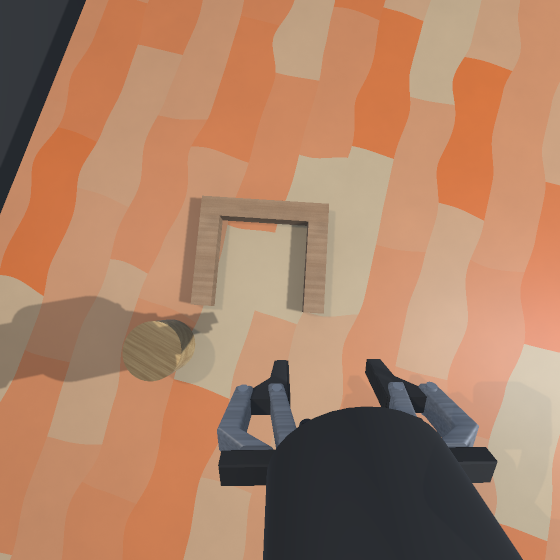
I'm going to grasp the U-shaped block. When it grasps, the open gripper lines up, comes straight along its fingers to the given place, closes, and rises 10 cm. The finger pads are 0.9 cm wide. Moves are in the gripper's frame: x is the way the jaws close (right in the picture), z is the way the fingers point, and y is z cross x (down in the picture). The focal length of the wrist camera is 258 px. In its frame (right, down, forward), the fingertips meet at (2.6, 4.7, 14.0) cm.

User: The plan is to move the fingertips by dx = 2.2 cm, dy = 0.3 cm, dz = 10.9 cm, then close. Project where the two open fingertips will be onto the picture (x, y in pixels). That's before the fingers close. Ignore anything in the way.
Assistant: (307, 295) and (352, 295)

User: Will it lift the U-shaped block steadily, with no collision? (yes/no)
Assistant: no
